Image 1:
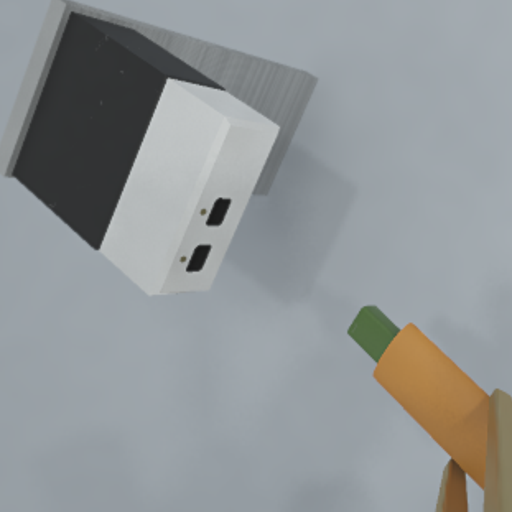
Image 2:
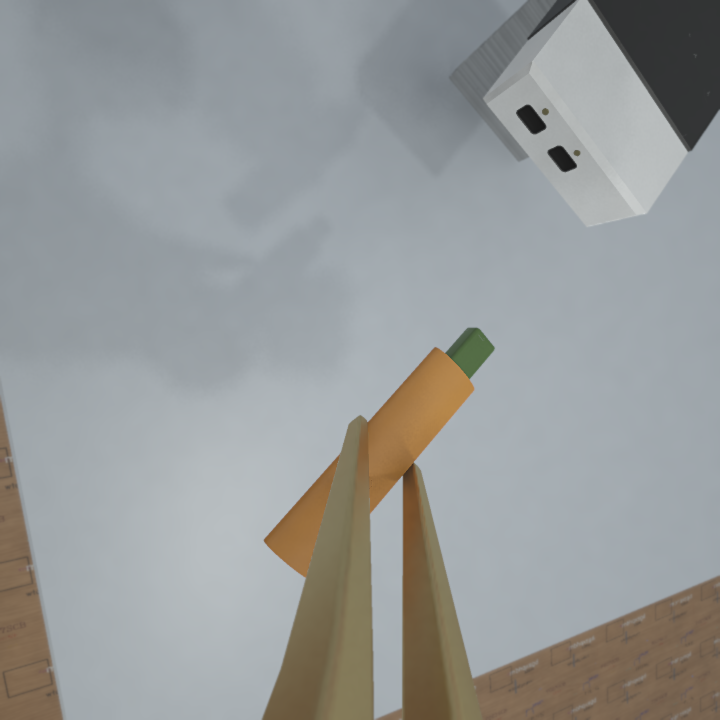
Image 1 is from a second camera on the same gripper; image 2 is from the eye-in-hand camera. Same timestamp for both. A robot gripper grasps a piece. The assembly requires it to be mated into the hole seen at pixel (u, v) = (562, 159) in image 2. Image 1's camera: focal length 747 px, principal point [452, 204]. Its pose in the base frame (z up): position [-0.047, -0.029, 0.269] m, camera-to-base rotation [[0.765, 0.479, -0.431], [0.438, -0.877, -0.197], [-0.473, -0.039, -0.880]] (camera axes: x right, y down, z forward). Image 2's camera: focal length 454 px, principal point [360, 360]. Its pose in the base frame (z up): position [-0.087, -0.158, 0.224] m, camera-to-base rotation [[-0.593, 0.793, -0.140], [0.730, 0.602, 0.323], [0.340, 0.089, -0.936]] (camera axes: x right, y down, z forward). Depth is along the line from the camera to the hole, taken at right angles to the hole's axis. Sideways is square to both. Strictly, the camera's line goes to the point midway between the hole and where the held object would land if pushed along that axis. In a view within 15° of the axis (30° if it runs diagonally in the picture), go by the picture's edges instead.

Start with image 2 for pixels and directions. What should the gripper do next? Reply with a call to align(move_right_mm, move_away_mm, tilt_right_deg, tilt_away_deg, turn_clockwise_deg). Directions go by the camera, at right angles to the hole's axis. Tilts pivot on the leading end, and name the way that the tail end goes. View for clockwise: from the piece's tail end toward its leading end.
align(-11.0, 7.8, 5, 4, 0)
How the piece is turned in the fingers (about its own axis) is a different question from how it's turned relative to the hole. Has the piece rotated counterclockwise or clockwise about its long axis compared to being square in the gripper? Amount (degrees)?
0°
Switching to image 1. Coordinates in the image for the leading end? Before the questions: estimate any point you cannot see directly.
[360, 318]
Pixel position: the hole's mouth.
[218, 212]
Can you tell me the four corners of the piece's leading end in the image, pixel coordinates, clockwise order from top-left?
[362, 306], [375, 304], [359, 330], [345, 332]
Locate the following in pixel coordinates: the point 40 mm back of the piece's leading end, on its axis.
[479, 436]
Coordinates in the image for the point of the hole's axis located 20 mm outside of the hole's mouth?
[263, 246]
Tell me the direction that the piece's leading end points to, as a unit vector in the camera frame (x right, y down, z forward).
[-0.70, -0.58, 0.42]
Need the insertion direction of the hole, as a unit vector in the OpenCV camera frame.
[-0.76, -0.48, 0.43]
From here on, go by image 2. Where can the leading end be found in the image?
[481, 338]
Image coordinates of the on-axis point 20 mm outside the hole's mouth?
[526, 207]
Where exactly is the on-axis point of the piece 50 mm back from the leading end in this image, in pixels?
[357, 481]
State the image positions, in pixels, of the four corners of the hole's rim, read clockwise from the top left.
[546, 151], [560, 144], [577, 166], [563, 172]
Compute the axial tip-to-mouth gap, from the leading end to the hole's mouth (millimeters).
65 mm
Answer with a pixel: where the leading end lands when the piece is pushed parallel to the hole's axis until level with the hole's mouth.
[606, 161]
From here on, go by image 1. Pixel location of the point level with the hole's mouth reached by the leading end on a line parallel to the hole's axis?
[194, 191]
